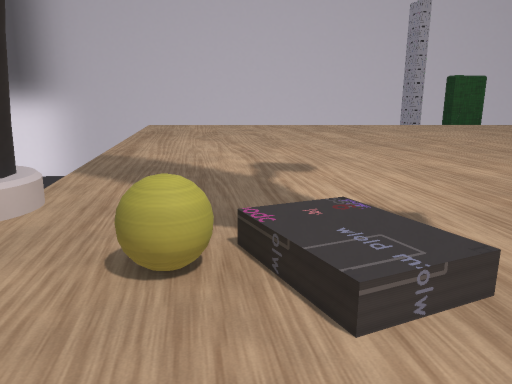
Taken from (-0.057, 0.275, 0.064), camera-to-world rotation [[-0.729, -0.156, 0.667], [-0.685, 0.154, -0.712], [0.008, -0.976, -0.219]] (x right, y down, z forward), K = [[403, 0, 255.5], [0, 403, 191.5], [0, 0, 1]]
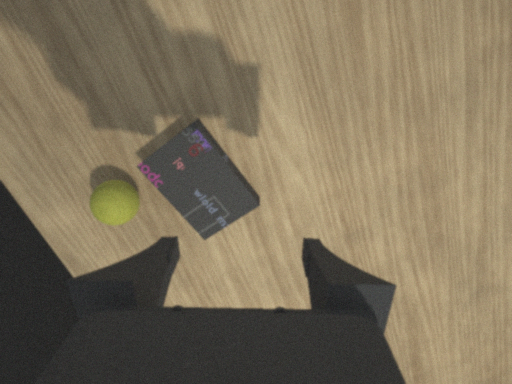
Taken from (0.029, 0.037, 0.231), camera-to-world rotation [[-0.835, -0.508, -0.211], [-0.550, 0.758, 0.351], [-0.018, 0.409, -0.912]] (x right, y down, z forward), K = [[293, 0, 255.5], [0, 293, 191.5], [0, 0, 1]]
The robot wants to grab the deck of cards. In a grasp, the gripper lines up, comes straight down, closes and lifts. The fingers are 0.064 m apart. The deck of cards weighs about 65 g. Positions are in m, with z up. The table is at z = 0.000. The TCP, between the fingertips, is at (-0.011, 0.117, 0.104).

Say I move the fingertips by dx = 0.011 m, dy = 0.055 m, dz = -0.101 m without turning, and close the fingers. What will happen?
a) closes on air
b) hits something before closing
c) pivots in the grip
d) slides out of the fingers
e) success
b

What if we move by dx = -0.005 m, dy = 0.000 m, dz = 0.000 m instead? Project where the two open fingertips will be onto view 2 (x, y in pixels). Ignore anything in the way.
(187, 250) and (309, 252)

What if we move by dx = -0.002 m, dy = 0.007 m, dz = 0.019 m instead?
(167, 281) and (302, 283)

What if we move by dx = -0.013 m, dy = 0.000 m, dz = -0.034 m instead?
(210, 225) and (311, 226)

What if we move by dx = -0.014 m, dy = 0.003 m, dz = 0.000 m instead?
(199, 262) and (319, 264)
